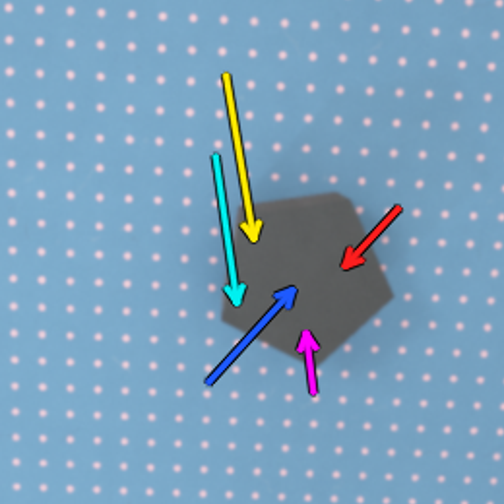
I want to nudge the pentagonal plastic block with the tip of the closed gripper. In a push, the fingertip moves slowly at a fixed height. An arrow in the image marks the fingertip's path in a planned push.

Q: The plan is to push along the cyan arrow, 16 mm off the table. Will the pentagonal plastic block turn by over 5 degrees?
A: Yes
